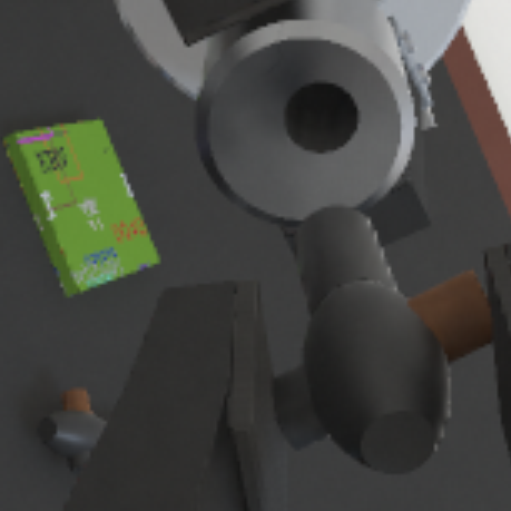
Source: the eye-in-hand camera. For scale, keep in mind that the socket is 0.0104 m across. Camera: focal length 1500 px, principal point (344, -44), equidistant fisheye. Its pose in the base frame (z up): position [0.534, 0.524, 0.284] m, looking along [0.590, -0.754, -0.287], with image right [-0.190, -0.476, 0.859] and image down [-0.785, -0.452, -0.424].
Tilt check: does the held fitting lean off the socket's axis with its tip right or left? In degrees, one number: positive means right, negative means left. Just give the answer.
-5

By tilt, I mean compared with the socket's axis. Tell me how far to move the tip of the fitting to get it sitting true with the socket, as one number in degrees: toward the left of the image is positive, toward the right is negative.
-5°

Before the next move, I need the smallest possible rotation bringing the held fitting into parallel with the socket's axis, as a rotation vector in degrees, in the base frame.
[-3, -3, -3]
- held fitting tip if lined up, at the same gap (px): (327, 198)
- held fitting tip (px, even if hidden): (334, 242)
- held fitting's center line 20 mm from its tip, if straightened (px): (340, 315)

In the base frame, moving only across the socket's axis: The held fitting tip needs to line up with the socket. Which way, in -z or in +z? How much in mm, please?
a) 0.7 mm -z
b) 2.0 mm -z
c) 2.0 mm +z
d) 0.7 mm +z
c
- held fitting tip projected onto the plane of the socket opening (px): (327, 157)

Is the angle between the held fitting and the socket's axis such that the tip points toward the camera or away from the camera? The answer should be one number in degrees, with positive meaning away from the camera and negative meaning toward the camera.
-1
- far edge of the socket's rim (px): (324, 153)
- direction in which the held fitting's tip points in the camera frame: [-0.13, -0.22, 0.97]
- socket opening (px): (321, 117)
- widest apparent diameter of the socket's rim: 75 px
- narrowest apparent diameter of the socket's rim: 71 px
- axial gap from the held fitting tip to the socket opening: 30.2 mm

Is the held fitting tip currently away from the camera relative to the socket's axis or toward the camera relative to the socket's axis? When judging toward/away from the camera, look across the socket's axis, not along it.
away

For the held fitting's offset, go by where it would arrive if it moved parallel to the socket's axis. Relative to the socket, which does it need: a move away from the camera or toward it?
toward

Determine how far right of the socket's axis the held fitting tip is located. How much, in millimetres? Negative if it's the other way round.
0.4

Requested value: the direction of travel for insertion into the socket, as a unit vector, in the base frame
[0.75, -0.62, -0.22]
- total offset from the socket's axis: 5.8 mm
